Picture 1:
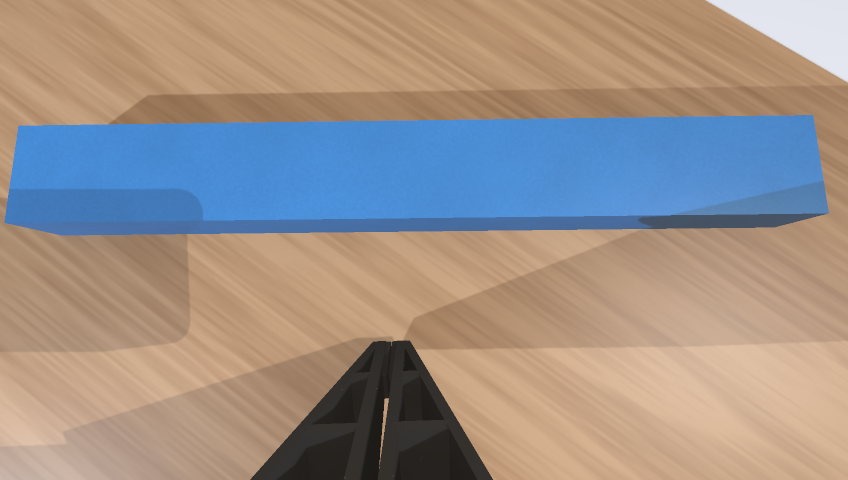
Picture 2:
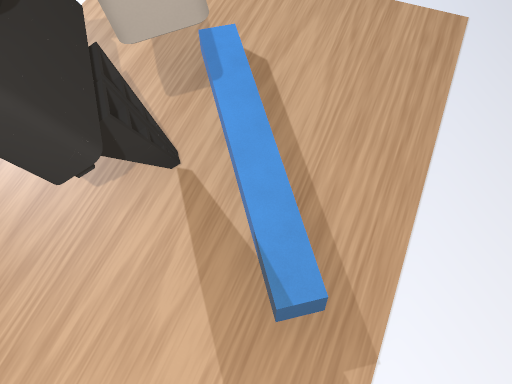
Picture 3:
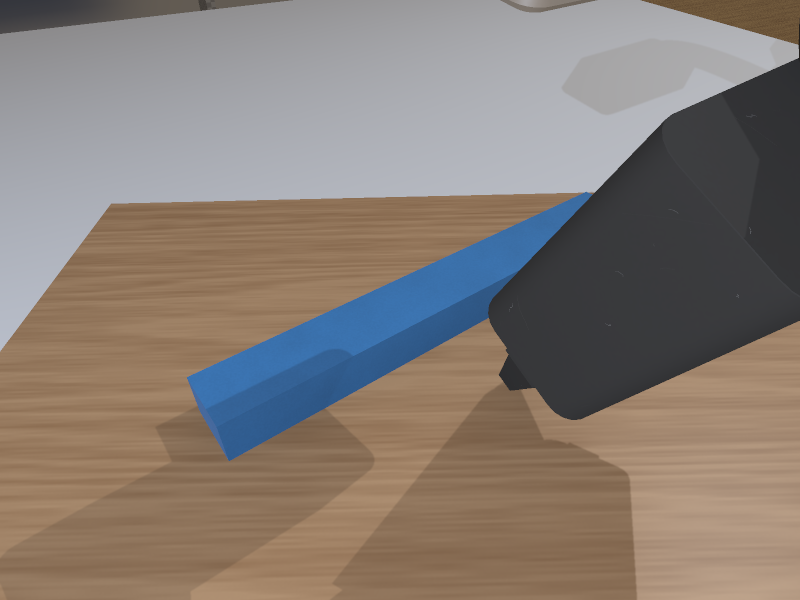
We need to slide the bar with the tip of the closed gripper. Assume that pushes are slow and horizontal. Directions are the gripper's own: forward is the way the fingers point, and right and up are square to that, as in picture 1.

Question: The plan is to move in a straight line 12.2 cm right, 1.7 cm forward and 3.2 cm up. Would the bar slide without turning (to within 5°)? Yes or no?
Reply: Yes

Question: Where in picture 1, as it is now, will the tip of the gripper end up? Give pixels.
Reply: (830, 201)
